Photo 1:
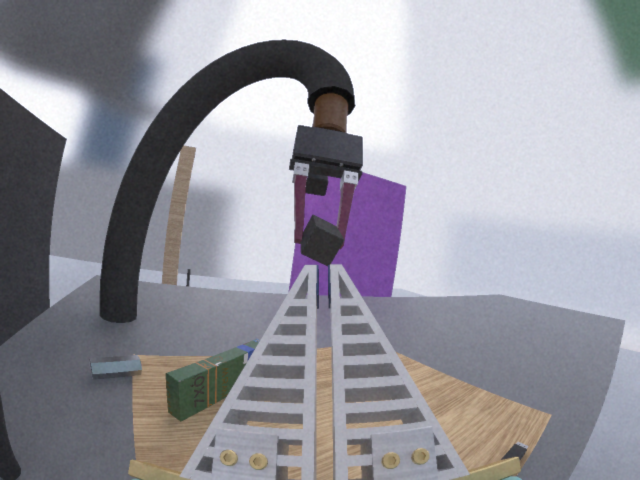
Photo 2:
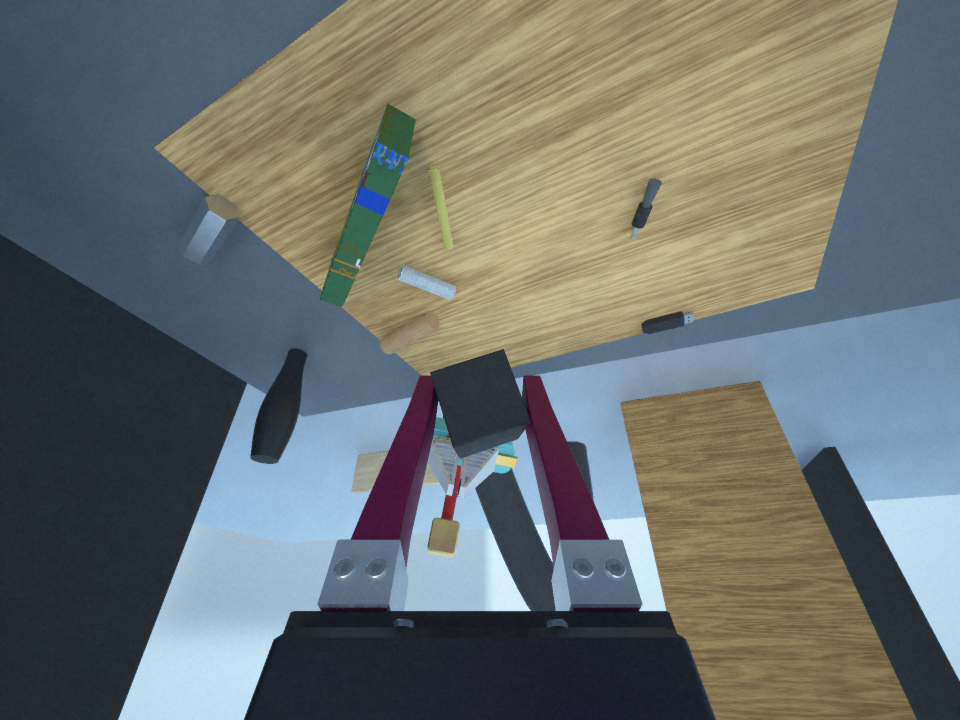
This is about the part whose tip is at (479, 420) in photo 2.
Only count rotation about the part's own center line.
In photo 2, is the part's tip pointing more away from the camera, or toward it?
Away
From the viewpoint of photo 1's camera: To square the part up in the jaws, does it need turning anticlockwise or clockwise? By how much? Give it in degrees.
18 degrees anticlockwise
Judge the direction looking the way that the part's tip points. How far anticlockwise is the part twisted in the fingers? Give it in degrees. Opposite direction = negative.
18
